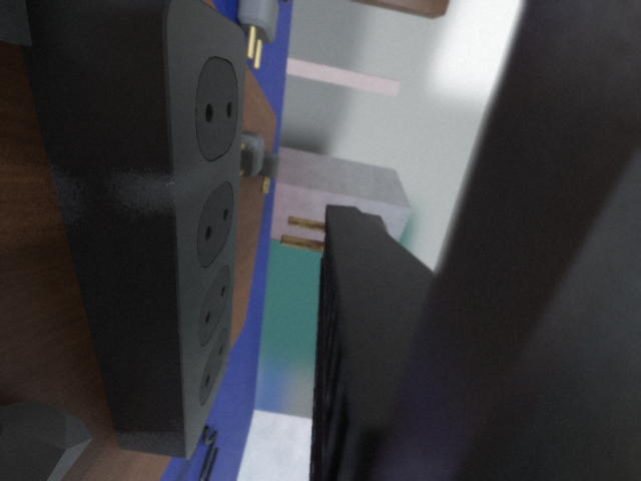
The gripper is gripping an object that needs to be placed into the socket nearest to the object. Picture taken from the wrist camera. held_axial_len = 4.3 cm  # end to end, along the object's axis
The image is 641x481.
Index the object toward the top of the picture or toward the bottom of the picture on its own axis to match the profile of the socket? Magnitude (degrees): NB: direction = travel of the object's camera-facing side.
0°
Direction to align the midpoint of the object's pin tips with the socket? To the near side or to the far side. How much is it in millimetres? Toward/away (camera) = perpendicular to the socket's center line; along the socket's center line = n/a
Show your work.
Leading end at (285, 229), socket at (217, 223)
Gap along the axis ≈ 26.6 mm
Pushed straight in, it lands at (223, 217)
Its miss has a component of 4.1 px to the far side
Scale that way ≈ 0.75 px/mm
Offset = 4.1 / 0.75 = 5.5 mm
Final answer: 5.5 mm to the near side
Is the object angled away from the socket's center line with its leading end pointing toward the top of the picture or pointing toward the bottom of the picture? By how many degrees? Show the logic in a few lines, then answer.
Leading end at (285, 229)
10 mm back along its center line: (308, 233)
If it were straight, that would be at (308, 233)
The difference has a component of 0.0 px toward the bottom of the picture
At about 2.34 px/mm, that's 0.0 / 2.34 = 0.0 mm
Its tail end leans asin(0.0 / 10) = 0° that way
Final answer: 0°
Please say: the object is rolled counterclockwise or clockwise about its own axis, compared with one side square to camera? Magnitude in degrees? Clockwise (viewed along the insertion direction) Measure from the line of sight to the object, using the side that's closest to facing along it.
26° counterclockwise
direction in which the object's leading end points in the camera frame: [-0.98, -0.18, -0.04]
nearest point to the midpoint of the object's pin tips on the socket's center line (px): (282, 235)
